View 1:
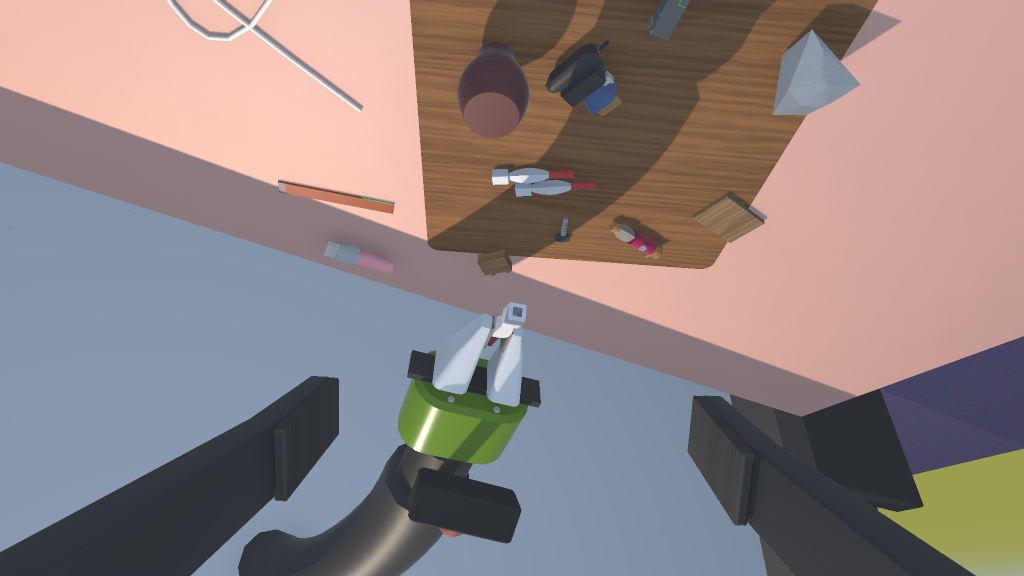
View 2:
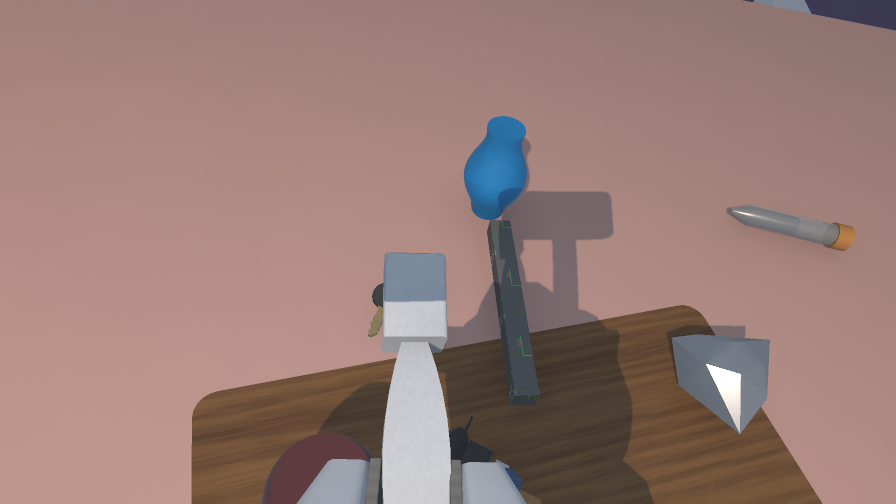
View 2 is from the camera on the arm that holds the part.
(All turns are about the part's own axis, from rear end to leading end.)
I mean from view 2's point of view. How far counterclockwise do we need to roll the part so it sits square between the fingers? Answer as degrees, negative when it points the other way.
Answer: 4.2
